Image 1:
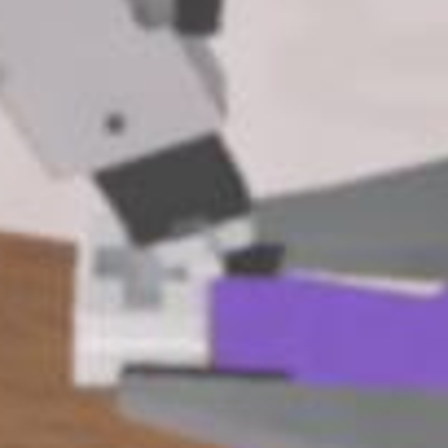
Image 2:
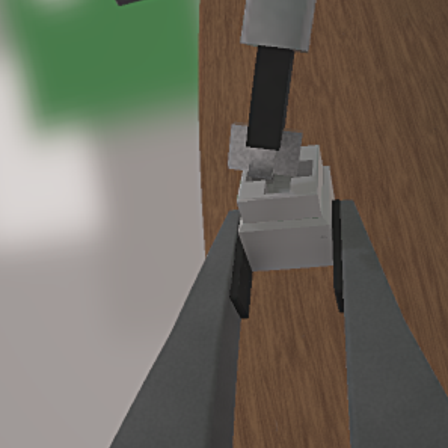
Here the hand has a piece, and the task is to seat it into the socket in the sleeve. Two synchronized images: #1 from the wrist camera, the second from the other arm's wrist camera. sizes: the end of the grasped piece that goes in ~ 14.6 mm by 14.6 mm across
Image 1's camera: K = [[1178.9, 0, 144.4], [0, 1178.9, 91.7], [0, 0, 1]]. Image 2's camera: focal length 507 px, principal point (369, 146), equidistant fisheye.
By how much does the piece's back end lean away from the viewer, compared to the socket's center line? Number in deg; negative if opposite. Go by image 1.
13
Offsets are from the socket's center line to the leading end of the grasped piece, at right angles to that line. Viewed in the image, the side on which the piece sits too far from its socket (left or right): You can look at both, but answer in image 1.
Right
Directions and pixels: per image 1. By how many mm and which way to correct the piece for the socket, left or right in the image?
10.0 mm left
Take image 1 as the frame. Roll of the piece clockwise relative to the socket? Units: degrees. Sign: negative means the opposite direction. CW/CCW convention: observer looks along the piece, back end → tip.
-2
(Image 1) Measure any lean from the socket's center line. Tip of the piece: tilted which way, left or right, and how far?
28° to the right
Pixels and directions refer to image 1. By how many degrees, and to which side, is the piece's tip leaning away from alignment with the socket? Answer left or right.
28 degrees, right
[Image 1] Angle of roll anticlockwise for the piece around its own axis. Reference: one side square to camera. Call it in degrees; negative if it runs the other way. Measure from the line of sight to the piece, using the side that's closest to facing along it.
-21
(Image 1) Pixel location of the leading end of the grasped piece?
(209, 244)
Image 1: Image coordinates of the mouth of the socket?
(143, 263)
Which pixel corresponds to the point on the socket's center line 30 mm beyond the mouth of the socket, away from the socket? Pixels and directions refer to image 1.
(148, 157)
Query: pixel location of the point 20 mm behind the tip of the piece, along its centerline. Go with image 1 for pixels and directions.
(154, 153)
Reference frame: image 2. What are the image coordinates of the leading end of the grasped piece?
(263, 170)
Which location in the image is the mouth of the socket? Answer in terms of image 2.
(279, 170)
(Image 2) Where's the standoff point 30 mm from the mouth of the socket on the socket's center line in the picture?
(253, 55)
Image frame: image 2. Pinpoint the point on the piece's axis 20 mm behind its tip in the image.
(274, 74)
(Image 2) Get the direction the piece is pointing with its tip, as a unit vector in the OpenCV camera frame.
[-0.14, 0.98, 0.15]
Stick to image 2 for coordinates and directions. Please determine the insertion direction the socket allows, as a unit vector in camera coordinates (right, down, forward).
[0.08, 0.80, 0.59]
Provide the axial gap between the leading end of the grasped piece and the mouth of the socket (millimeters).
8.3
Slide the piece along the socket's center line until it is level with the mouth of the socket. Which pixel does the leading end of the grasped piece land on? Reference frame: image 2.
(271, 199)
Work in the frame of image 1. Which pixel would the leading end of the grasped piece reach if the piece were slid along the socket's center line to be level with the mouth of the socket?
(206, 271)
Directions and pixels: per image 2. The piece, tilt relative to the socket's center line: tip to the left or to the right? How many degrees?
20° left
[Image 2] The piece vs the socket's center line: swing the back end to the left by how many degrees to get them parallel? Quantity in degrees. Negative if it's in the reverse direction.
20
